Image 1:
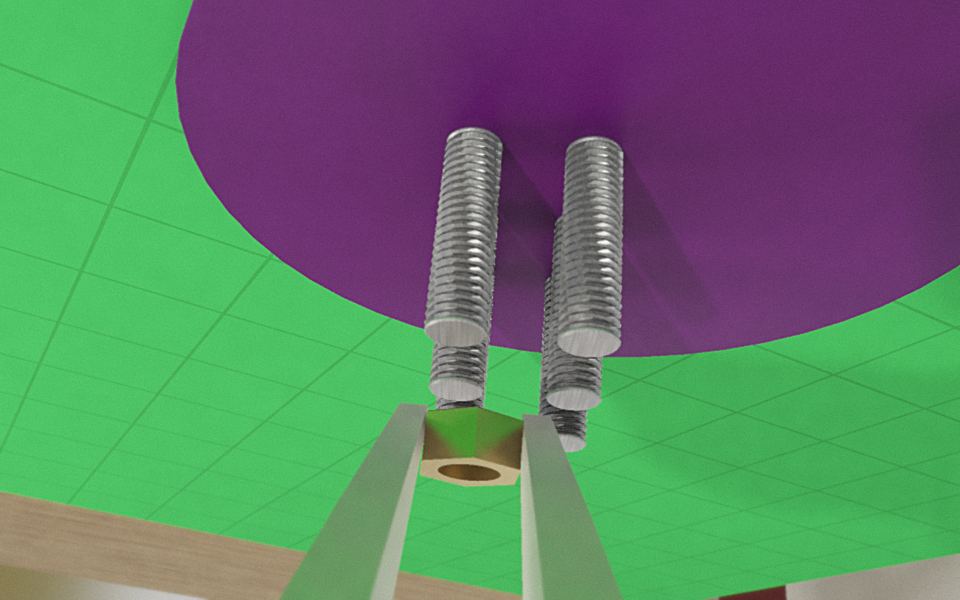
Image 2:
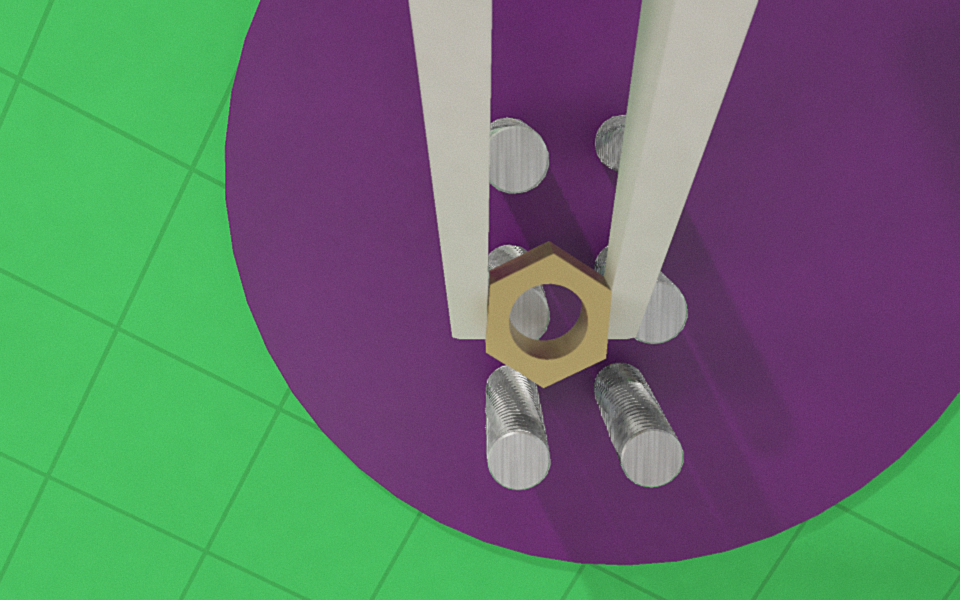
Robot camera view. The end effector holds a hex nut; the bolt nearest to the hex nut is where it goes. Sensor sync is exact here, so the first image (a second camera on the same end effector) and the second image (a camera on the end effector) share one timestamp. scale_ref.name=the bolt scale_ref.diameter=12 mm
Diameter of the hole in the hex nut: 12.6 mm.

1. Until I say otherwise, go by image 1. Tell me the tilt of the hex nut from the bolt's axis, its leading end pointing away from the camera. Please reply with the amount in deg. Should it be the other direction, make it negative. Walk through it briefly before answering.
If it were straight, the hex nut would be seen about 70° from end-on
It's seen about 72° from end-on
Its tail end leans 72 - 70 = 2° further from the camera, so its leading end points nearer to the camera
Answer: -2
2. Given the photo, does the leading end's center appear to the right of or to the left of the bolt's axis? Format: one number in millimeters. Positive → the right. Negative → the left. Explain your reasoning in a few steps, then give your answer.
Leading end at (473, 423), bolt at (456, 391)
Gap along the axis ≈ 8.2 mm
Pushed straight on, it lands at (476, 385)
Its miss has a component of 20.0 px to the right
Scale that way ≈ 4.81 px/mm
Offset = 20.0 / 4.81 = 4.2 mm
Answer: 4.2
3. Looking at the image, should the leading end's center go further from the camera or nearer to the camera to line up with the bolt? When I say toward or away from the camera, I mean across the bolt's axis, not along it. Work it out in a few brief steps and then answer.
Image 1: leading end at (473, 423), bolt at (456, 391)
Image 2: leading end at (544, 304), bolt at (517, 316)
Let g be the gap along the axis, d the offset away from image 1's camera, and s the offset to the right in image 1
s ≈ 4.2 mm
In image 1 it looks 6.1 mm out along the axis: 0.93 g + 0.38 d = 6.1
In image 2 it looks -1.1 mm out along the axis: 0.24 g + 0.96 d + 0.18 s = -1.1
Solving: g = 8.2 mm, d = -4.0 mm
Answer: further
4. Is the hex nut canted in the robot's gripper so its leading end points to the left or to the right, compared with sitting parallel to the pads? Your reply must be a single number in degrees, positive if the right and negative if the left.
0
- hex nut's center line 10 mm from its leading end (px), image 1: (469, 471)
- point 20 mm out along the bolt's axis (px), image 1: (447, 483)
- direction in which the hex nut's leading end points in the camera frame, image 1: [0.08, -0.90, 0.43]
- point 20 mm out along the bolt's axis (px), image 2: (522, 345)
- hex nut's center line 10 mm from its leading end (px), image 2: (548, 321)
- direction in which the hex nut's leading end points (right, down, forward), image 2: [0.00, -0.26, 0.97]
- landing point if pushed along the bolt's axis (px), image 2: (541, 294)
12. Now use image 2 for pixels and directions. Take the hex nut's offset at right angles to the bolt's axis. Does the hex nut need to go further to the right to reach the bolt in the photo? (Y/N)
N
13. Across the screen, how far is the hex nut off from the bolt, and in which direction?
4.2 mm to the right
